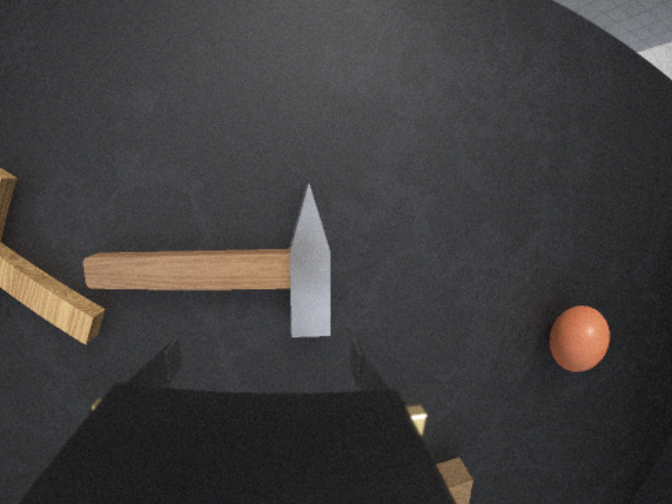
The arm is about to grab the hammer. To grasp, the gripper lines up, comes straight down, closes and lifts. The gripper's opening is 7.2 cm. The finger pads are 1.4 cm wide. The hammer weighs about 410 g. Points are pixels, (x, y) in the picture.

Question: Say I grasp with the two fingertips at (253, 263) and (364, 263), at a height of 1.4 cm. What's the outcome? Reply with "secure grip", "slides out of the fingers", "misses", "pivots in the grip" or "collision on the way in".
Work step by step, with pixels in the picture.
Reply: Way in: a finger hits the hammer at (252, 255).
Answer: collision on the way in
